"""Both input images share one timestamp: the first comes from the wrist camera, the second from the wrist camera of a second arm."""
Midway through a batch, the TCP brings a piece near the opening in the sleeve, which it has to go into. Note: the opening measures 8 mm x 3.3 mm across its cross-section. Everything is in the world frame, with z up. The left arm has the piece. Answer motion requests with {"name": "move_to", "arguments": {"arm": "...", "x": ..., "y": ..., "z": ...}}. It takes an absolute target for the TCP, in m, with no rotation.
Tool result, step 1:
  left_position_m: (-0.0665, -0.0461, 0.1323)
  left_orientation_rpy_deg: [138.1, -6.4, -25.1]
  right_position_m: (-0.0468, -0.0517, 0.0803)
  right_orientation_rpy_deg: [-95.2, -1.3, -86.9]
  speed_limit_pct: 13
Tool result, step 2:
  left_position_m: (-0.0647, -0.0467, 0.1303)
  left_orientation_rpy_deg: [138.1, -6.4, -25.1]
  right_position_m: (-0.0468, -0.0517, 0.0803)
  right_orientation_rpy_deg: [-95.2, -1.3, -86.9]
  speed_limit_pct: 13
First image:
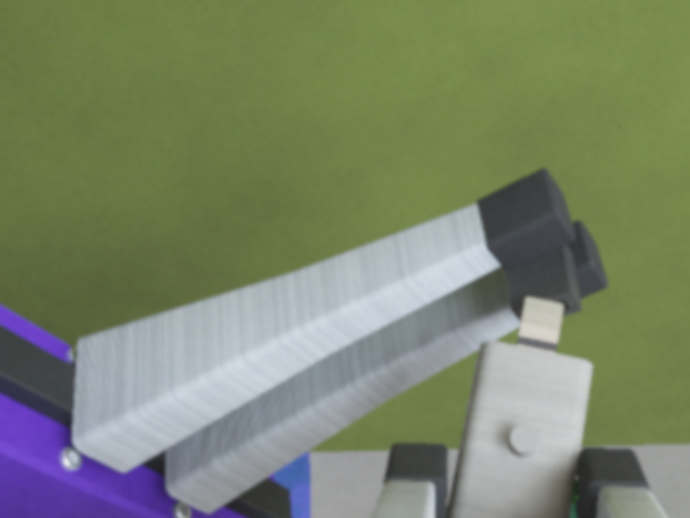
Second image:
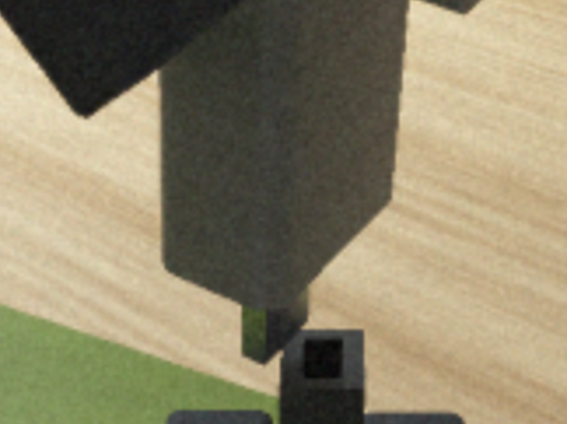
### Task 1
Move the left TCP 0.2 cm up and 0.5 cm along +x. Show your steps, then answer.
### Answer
Now at (-0.0647, -0.0467, 0.1303)
Move by (0.0050, 0.0000, 0.0020)
x: -0.0647 + 0.0050 = -0.0597
y: -0.0467 + 0.0000 = -0.0467
z: 0.1303 + 0.0020 = 0.1323
=> {"name": "move_to", "arguments": {"arm": "left", "x": -0.0597, "y": -0.0467, "z": 0.1323}}
